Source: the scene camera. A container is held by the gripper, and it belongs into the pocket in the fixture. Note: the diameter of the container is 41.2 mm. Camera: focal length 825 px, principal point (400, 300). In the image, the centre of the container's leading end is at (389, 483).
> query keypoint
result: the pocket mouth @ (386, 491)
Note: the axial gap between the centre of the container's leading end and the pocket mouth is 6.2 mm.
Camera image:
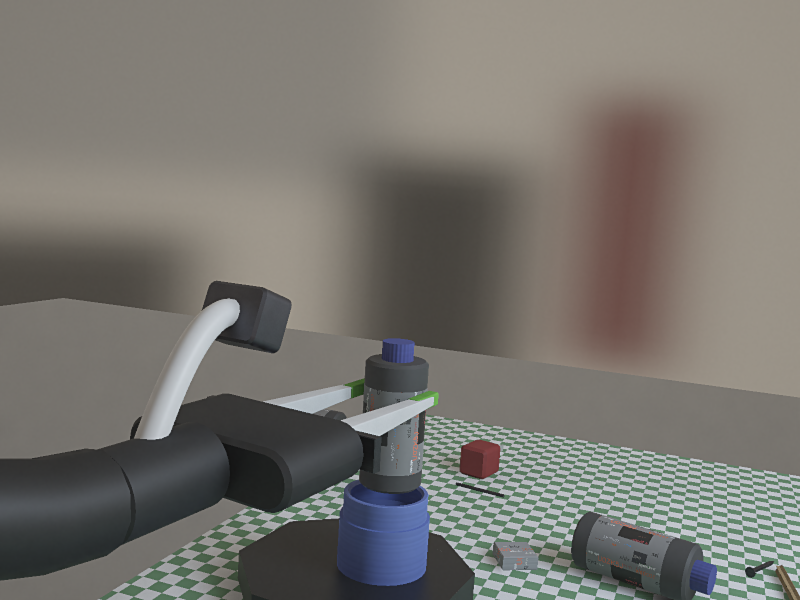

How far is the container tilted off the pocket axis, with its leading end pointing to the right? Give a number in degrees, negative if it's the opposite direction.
0

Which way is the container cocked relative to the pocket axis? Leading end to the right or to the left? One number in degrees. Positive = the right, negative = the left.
0

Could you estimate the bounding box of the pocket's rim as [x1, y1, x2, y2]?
[350, 478, 421, 504]

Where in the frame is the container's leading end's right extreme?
(417, 485)

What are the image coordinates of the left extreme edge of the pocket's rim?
(350, 489)

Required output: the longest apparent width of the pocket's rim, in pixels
71 px

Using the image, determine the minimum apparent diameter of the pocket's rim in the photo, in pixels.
26 px

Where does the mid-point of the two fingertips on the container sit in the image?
(400, 390)

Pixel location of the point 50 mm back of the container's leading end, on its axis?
(394, 410)

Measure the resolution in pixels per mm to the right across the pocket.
1.5

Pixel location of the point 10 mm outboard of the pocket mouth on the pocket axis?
(387, 476)

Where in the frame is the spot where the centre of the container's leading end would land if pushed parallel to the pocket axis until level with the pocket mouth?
(389, 492)
